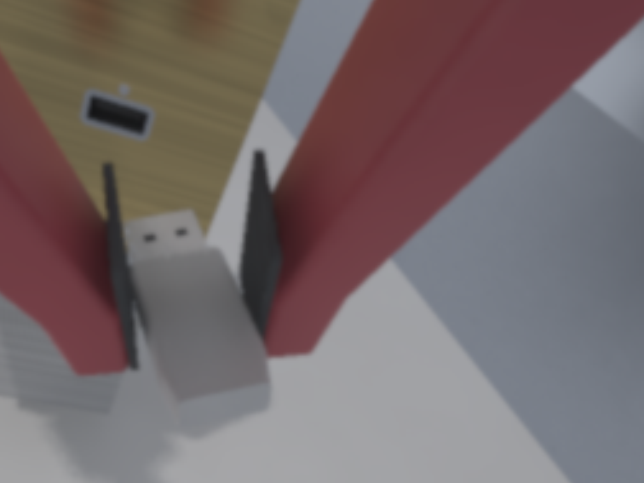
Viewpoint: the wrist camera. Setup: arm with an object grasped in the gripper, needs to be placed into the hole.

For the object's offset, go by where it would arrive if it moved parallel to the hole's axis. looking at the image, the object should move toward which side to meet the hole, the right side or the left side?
the left side
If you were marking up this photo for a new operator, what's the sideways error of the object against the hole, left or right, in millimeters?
Right, 6 mm
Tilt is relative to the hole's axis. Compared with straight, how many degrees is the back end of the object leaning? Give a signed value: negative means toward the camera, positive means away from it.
+5°
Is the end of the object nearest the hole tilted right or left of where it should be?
left
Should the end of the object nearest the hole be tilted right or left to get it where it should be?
right
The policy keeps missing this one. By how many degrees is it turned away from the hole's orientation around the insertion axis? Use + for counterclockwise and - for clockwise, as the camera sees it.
21°
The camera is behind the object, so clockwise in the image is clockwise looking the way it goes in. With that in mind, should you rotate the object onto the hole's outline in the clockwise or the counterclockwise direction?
Rotate it in the clockwise direction.
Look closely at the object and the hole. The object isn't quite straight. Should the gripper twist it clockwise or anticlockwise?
clockwise
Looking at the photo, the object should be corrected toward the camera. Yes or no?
Yes
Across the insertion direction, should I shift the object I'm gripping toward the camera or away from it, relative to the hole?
I should shift it toward the camera.
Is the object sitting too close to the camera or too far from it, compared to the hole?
Too far
